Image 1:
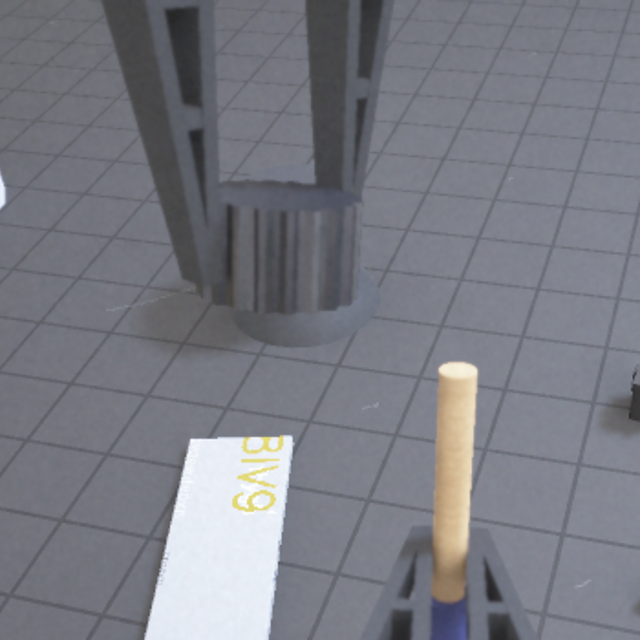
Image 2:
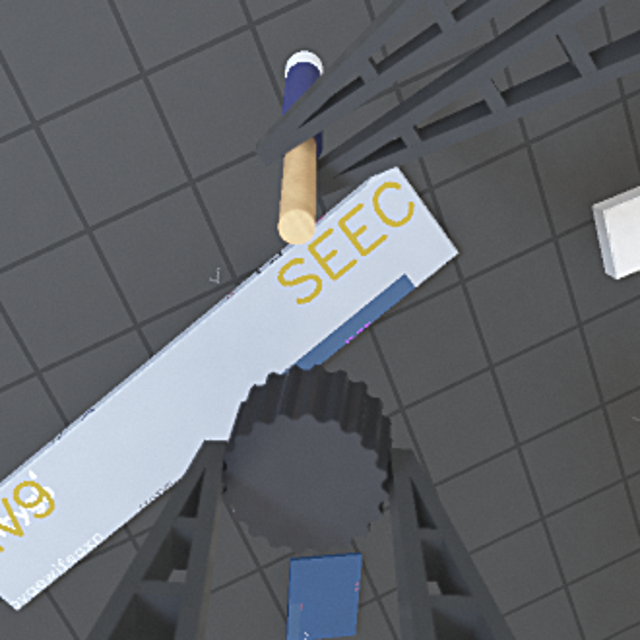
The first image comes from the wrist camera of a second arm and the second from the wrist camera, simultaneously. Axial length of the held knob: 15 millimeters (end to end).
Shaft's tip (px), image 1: (458, 370)
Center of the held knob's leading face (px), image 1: (277, 291)
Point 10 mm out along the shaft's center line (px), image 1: (461, 302)
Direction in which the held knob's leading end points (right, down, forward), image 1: [-0.07, 0.89, 0.44]
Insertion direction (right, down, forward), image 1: [-0.01, 0.86, 0.51]
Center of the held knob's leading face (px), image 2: (313, 433)
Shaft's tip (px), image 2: (297, 227)
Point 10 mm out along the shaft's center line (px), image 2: (295, 254)
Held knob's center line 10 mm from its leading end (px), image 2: (306, 469)
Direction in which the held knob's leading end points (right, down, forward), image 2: [0.14, -0.50, 0.86]
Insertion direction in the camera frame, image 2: [0.04, -0.50, 0.87]
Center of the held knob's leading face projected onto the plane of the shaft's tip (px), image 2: (313, 416)
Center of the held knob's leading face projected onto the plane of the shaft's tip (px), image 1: (279, 322)

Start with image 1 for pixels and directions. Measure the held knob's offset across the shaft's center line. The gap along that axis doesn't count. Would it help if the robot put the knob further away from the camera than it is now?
No

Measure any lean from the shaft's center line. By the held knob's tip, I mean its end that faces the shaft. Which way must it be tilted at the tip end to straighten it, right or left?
right

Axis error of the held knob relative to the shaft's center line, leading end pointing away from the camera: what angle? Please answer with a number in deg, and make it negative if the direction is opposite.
-4

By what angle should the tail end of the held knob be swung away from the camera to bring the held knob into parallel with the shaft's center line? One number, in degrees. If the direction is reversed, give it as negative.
-4
